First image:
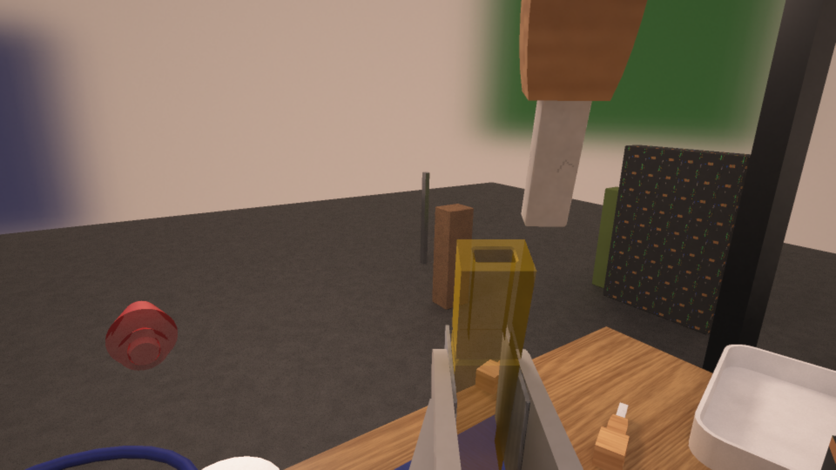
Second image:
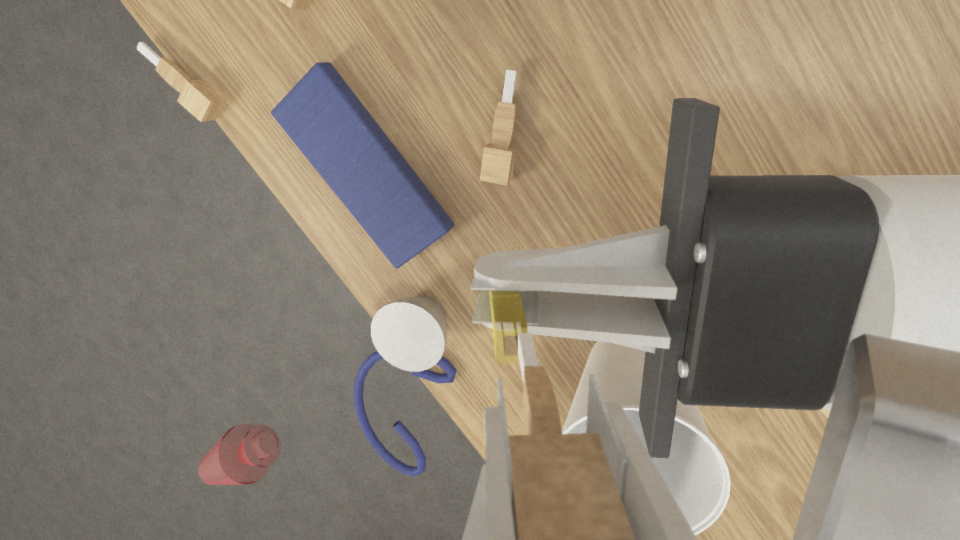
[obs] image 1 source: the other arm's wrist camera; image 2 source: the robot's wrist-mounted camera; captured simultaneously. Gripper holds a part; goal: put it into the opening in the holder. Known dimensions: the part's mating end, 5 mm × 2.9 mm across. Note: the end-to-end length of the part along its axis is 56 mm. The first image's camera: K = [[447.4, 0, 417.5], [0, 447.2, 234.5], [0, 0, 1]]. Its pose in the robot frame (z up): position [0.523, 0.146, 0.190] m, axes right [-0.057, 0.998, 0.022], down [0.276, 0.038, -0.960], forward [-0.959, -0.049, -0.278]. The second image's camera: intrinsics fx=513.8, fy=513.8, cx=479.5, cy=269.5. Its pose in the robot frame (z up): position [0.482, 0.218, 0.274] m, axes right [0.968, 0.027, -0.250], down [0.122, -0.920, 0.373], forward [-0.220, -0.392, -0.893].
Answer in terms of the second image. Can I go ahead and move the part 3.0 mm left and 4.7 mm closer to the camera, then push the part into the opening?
Not yet. That move goes the wrong way. Move the part 3.0 mm left and 4.7 mm farther from the camera. Then guide it straight in.

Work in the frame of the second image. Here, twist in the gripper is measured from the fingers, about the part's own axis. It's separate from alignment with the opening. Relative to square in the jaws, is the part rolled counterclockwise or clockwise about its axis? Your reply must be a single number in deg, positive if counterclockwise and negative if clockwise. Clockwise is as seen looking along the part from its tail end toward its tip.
-1.2

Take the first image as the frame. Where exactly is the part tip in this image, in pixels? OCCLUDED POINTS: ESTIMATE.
(543, 220)

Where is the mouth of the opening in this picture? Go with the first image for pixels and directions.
(494, 254)

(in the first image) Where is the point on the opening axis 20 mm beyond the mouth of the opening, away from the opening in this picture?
(510, 107)

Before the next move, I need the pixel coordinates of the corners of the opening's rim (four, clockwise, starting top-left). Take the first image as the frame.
(473, 247), (512, 247), (517, 261), (475, 261)

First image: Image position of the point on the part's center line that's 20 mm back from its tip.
(572, 48)

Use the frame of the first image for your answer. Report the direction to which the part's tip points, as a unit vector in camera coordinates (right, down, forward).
[0.00, 0.85, 0.53]

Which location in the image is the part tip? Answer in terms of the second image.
(524, 342)

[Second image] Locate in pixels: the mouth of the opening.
(511, 346)

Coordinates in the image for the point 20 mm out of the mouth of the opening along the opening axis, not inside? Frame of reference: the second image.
(520, 399)

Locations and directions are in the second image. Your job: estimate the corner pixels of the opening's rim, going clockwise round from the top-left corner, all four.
(504, 336), (518, 336), (518, 355), (504, 356)

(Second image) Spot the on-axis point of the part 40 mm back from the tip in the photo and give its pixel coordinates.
(552, 483)

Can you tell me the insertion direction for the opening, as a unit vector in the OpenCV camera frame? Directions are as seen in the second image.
[-0.03, -0.40, 0.92]

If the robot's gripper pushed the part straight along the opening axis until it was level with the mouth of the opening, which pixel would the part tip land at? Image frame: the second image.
(521, 327)

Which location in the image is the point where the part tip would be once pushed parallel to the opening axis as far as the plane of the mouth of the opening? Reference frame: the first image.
(535, 264)
